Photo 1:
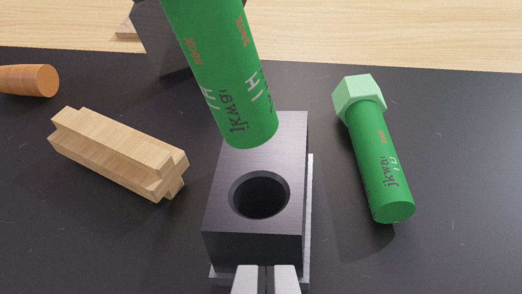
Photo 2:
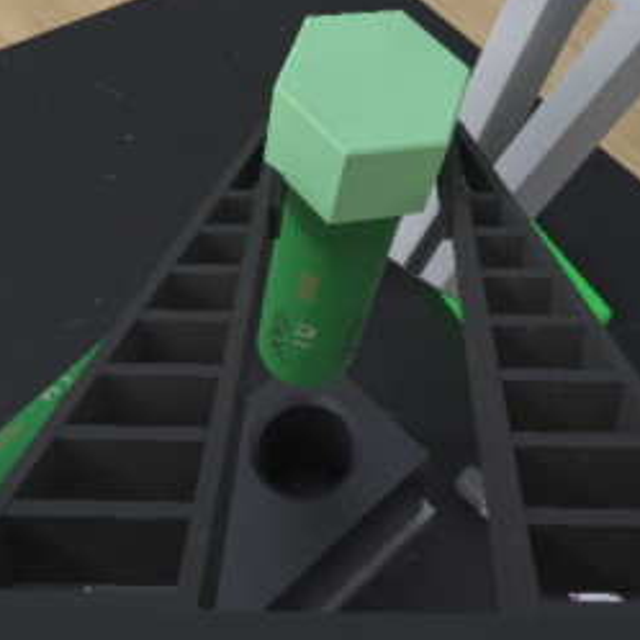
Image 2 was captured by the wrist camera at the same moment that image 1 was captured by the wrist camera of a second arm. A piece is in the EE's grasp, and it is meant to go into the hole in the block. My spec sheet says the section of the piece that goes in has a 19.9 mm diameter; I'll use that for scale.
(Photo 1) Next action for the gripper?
Tilt the piece's tail end 9° right, pivoting on its leading end. Move the piece 4 mm farther from the camera. Then guide it straight in.
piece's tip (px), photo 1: (250, 127)
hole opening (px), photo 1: (258, 193)
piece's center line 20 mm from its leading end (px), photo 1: (233, 82)
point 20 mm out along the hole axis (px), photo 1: (253, 161)
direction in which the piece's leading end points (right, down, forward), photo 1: [0.24, 0.65, 0.72]
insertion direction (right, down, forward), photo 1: [0.09, 0.71, 0.70]
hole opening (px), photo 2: (305, 445)
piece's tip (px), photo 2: (306, 342)
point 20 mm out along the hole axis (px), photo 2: (302, 405)
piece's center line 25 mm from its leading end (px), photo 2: (322, 283)
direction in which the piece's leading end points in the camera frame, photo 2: [-0.14, 0.59, 0.80]
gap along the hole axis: 41 mm
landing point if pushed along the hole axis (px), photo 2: (312, 430)
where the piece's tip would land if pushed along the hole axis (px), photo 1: (261, 200)
